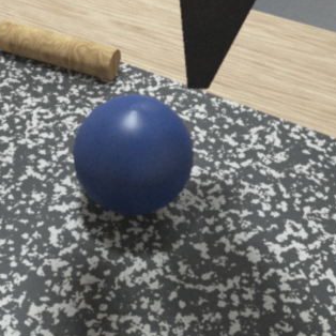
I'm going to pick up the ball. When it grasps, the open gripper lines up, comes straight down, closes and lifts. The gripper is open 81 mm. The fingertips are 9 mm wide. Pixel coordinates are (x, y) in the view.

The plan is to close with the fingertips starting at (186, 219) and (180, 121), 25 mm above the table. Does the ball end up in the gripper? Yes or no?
No
